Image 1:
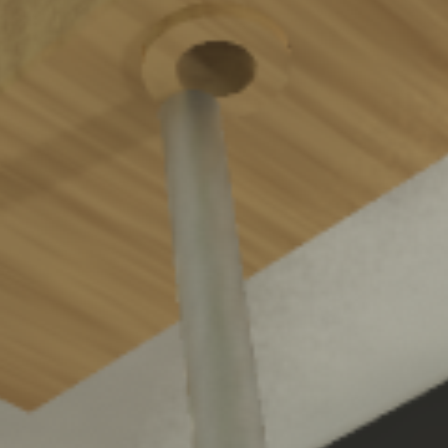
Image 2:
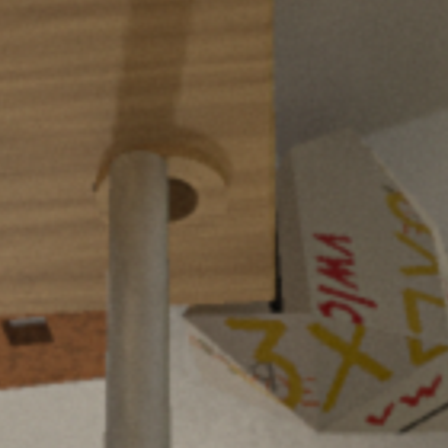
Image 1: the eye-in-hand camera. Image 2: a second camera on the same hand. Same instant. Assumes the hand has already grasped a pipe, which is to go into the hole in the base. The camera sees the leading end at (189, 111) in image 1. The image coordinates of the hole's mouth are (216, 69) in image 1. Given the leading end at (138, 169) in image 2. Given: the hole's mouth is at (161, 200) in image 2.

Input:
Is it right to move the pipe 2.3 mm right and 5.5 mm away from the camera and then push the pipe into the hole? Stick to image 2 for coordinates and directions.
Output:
Not yet. Tilt the pipe's rear end 3 degrees toward the camera, pivoting on its leading end. Then make that move, and push it straight in.
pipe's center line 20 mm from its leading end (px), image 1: (208, 271)
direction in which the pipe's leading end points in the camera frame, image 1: [-0.10, -0.72, 0.69]
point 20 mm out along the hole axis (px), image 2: (167, 355)
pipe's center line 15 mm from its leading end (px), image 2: (138, 288)
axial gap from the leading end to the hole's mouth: 0.3 mm
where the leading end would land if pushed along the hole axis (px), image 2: (138, 166)
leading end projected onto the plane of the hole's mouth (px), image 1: (189, 109)
